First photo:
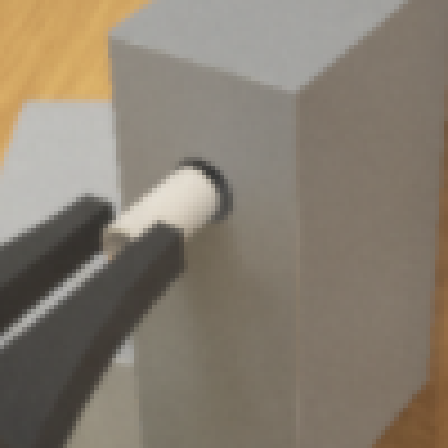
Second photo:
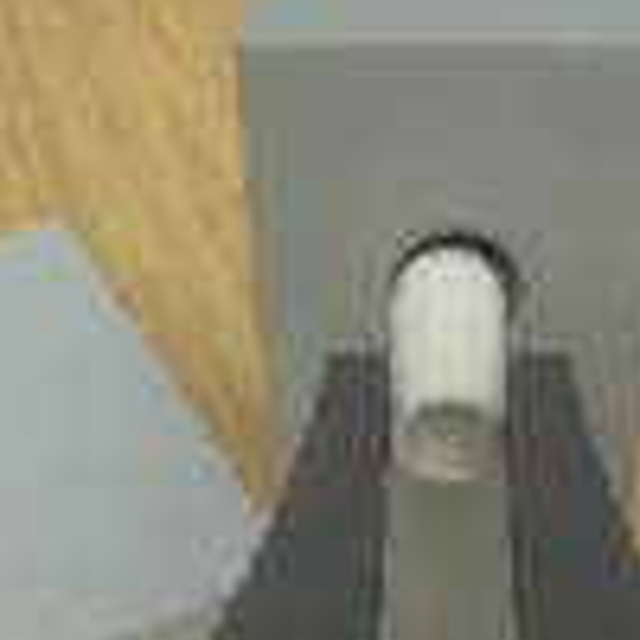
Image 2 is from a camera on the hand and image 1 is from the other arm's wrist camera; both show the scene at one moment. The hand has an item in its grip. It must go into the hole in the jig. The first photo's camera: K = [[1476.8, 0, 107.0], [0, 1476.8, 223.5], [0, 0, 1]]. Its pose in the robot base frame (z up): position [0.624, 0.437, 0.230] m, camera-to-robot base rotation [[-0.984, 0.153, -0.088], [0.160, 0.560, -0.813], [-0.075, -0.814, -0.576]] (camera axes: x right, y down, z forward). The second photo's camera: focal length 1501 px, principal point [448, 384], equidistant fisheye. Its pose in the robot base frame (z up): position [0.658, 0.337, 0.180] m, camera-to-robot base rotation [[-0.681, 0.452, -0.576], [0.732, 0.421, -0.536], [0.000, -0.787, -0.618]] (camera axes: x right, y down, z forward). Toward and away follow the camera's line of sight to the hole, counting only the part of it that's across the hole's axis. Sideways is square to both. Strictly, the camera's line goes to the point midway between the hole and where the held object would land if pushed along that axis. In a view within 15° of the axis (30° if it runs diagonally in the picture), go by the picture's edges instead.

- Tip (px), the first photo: [194, 192]
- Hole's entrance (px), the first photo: [203, 190]
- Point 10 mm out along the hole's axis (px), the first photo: [158, 227]
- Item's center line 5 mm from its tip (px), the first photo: [172, 211]
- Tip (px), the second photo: [448, 296]
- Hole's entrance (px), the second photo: [456, 287]
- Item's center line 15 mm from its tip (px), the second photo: [447, 432]
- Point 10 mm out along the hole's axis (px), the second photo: [457, 373]
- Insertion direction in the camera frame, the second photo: [0.00, -0.62, 0.79]
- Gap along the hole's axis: 1.1 mm
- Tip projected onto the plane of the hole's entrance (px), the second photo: [448, 287]
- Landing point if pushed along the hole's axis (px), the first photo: [199, 189]
